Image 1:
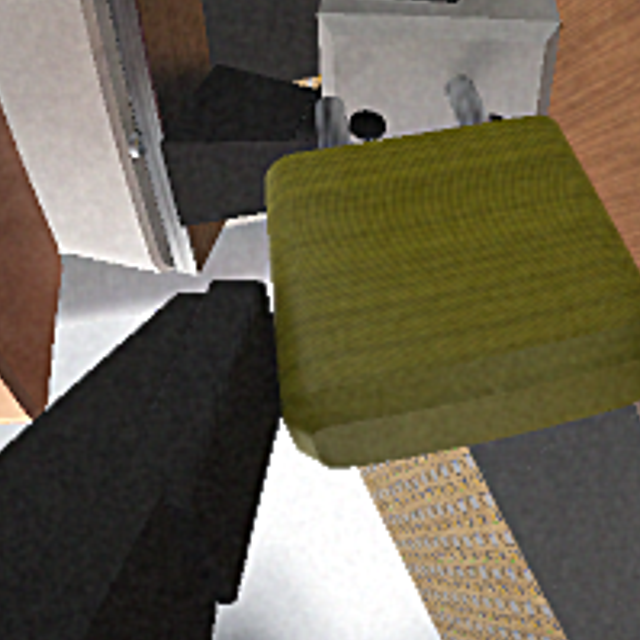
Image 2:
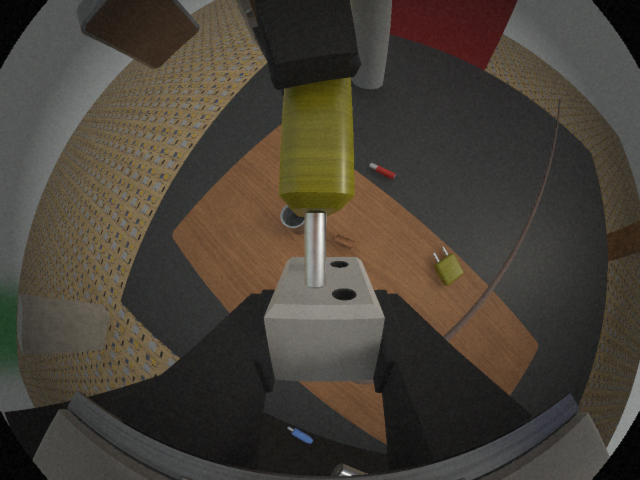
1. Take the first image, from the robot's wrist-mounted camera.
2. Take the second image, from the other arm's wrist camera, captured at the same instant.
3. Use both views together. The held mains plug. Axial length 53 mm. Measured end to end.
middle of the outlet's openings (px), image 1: (429, 127)
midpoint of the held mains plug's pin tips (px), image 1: (394, 96)
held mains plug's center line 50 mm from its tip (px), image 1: (484, 393)
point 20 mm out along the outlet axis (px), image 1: (426, 218)
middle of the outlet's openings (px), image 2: (341, 277)
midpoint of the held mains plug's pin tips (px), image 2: (313, 276)
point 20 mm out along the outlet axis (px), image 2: (343, 204)
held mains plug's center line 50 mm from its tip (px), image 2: (315, 92)
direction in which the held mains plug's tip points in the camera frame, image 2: [-0.01, 1.00, 0.06]
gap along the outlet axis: 3 mm
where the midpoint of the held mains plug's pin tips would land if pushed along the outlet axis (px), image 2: (313, 285)
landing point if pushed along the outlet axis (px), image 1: (395, 86)
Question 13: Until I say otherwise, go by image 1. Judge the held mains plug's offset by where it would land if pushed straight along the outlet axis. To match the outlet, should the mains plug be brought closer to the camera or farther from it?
Farther
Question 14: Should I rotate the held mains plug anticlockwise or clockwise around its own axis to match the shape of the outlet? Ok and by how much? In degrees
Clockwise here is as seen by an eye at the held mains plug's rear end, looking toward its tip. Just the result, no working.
clockwise, 4°
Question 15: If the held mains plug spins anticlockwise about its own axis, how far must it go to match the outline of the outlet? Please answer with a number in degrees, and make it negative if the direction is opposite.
-4
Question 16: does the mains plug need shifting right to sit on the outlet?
yes
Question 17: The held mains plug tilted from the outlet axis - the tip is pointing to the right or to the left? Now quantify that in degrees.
left, 13°
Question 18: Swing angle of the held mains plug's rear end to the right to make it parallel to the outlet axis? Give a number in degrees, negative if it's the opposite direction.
-13
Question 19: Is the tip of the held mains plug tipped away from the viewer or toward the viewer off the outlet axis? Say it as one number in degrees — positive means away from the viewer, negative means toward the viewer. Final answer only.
0
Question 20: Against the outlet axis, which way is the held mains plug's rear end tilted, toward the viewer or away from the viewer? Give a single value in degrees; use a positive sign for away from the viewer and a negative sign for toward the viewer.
0
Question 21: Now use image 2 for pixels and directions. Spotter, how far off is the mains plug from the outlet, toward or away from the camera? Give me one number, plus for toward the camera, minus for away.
+5 mm
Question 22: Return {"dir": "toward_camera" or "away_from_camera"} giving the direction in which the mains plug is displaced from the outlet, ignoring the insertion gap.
{"dir": "toward_camera"}
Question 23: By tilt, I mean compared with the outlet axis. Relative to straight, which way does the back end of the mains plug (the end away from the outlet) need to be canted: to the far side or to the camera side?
Camera side
